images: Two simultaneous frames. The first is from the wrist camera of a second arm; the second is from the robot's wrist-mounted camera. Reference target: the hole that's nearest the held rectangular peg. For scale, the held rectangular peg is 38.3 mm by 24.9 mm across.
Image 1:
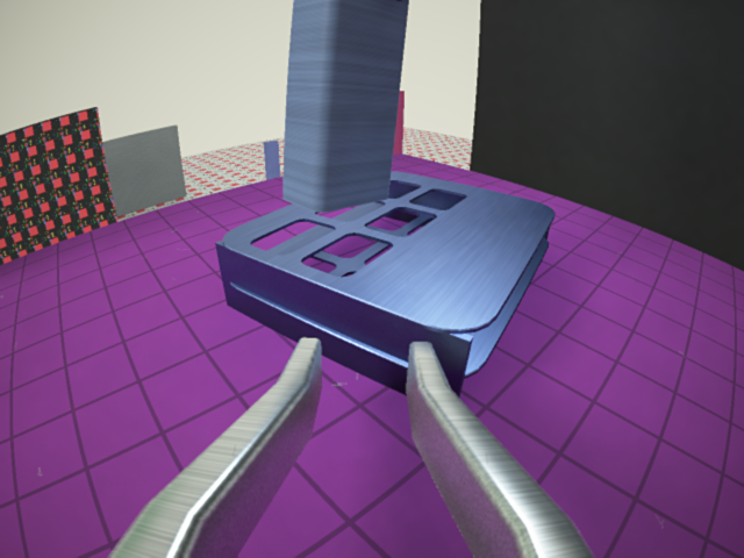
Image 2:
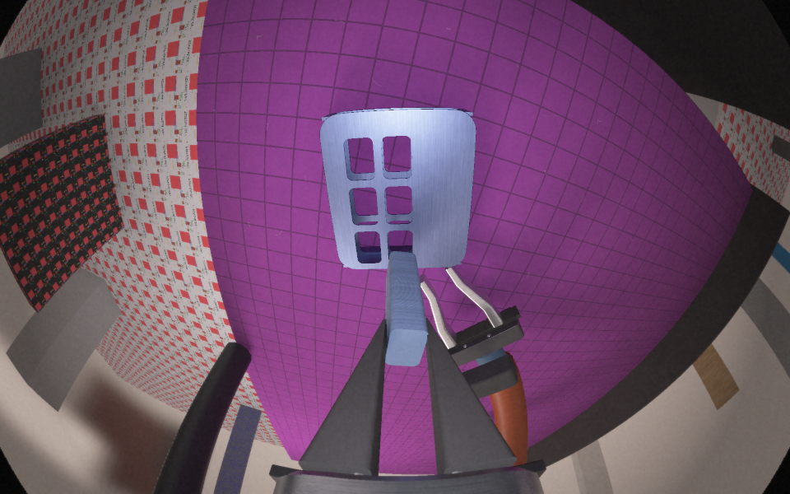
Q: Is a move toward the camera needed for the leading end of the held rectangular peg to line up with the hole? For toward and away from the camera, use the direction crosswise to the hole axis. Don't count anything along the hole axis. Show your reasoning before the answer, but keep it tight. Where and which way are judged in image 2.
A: Image 2: tip at [400, 269], hole at [400, 247]
Image 1: tip at [336, 197], hole at [348, 252]
Let g be the gap along the axis, d the offset away from image 2's camera, and s the offset to the right in image 2
s ≈ 0.4 mm
In image 2 it looks 21.1 mm out along the axis: 0.55 g + 0.84 d = 21.1
In image 1 it looks 21.6 mm out along the axis: 0.9 g - 0.34 d - 0.28 s = 21.6
Solving: g = 26.9 mm, d = 7.5 mm
Final answer: Yes

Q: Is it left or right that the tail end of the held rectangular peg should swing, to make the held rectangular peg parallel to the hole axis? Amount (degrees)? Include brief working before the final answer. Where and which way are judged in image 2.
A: Tip at [400, 269]
50 mm back along its center line: [402, 302]
If it were straight, that would be at [400, 306]
The difference has a component of 2.3 px right
At about 1.23 px/mm, that's 2.3 / 1.23 = 1.9 mm
Its tail end leans asin(1.9 / 50) = 2° that way, so its tip points left
Final answer: Left, 2°

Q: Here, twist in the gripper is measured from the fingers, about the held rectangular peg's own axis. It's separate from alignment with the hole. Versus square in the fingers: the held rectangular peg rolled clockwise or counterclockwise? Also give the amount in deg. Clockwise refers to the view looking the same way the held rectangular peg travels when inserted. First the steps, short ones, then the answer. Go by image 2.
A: Across its tip, its midline runs from [387, 267] to [413, 270]
Square in the fingers, that would run from [387, 269] to [413, 268]
So it's rolled about 10° clockwise
Final answer: Clockwise, 10°

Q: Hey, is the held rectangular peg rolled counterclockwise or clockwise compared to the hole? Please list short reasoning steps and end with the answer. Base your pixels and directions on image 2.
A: Across its tip, its midline runs from [387, 267] to [413, 270]
Matched to the hole, that would run from [387, 269] to [413, 268]
So it's rolled about 10° clockwise
Final answer: Clockwise

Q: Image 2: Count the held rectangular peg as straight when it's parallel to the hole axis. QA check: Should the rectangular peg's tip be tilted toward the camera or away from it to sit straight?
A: The tip should be tilted 4° toward the camera.

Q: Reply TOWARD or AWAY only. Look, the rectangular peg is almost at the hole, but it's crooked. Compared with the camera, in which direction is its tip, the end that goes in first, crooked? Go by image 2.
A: AWAY

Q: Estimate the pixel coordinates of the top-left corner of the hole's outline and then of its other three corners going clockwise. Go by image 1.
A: [295, 261], [351, 230], [397, 244], [345, 279]

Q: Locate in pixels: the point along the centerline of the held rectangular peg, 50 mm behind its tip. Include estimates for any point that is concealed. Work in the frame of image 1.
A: [346, 67]

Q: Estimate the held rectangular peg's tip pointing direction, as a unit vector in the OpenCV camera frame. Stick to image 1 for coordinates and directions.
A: [-0.09, 0.88, 0.46]

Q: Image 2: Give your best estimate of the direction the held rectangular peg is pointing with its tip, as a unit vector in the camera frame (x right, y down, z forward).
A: [-0.02, -0.48, 0.88]

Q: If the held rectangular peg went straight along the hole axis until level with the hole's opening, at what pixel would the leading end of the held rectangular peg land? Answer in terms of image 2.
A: [400, 253]

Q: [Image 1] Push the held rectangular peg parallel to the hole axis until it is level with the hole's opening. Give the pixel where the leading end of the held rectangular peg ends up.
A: [338, 259]

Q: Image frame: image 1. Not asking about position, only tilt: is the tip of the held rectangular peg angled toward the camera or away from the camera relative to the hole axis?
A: Toward

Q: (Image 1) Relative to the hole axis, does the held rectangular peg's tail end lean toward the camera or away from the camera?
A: Away
